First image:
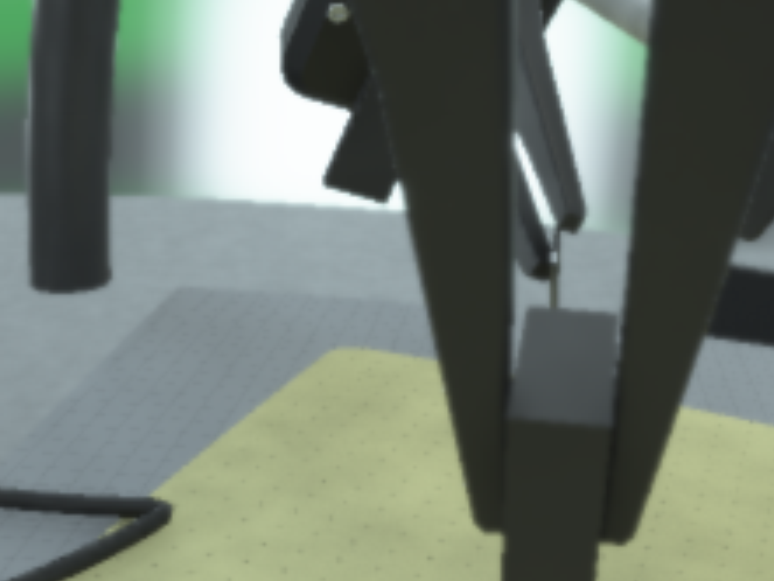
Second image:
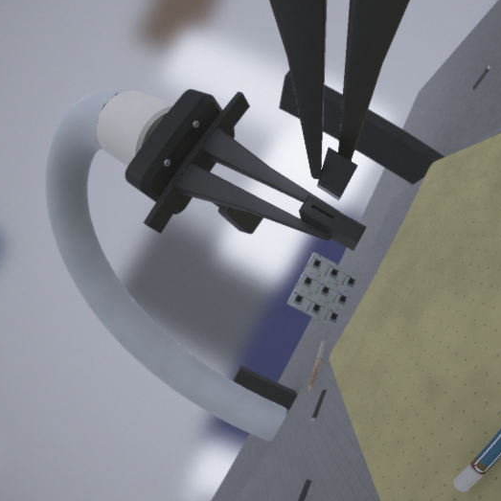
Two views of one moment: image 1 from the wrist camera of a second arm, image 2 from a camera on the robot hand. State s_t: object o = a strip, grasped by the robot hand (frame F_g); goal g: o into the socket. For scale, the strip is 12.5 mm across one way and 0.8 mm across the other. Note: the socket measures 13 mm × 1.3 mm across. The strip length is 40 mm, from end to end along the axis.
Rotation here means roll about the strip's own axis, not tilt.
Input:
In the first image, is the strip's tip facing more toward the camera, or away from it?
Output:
Toward

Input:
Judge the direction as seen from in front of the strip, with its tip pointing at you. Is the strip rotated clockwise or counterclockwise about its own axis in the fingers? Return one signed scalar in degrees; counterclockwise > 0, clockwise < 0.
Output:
27

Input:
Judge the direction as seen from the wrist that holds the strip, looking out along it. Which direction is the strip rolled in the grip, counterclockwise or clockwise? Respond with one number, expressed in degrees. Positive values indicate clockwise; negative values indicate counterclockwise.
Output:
27

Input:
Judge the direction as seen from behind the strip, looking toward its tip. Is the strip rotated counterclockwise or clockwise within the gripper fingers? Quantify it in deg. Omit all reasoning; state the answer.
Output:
Clockwise, 27 deg
